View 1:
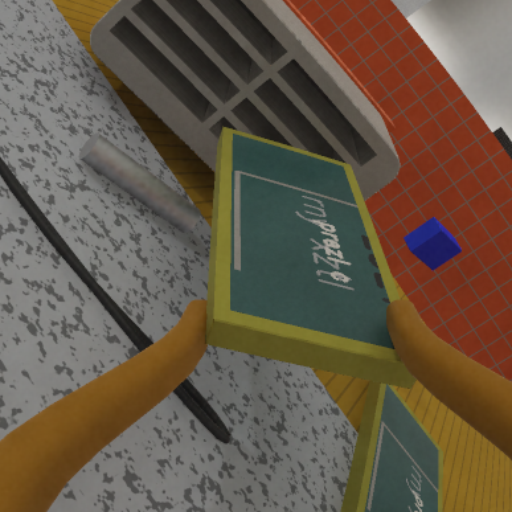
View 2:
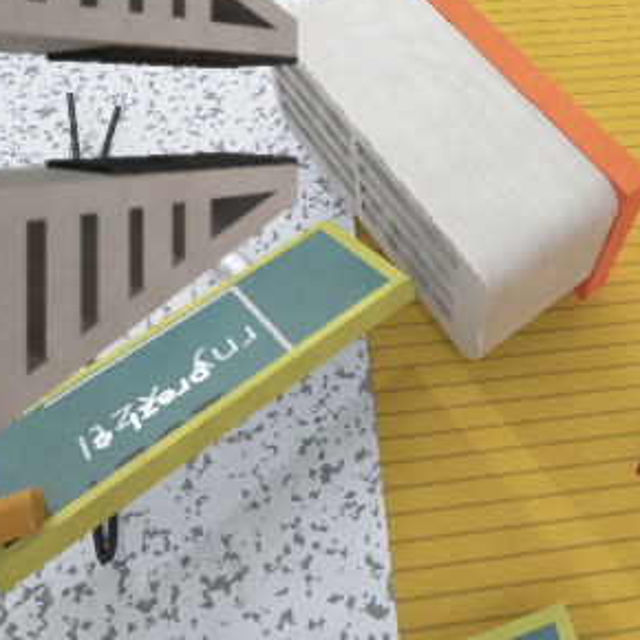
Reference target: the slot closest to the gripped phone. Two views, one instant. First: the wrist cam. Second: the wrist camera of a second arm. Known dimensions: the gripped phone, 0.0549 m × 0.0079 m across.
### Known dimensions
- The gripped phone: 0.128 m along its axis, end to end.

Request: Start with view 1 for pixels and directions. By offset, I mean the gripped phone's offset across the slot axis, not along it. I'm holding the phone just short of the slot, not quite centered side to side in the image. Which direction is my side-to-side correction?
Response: Leftward.
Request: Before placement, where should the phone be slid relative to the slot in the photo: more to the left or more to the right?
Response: It should be slid more to the left.
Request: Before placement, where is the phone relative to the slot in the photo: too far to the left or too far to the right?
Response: It's too far to the right.
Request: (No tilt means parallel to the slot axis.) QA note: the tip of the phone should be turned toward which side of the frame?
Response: Right
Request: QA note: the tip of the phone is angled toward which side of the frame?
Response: Left
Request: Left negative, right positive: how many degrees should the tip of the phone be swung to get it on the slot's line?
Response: 3°
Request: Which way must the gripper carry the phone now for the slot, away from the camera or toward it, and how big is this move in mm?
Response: Away from the camera, 3.8 mm.
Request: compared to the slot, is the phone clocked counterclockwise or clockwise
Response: counterclockwise
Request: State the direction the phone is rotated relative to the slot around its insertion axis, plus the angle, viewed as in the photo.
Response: counterclockwise, 30°
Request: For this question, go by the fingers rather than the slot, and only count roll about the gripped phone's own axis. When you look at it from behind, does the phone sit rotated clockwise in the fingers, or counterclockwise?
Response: clockwise
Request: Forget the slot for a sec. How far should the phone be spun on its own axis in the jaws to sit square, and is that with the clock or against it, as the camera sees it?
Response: 20 degrees against the clock
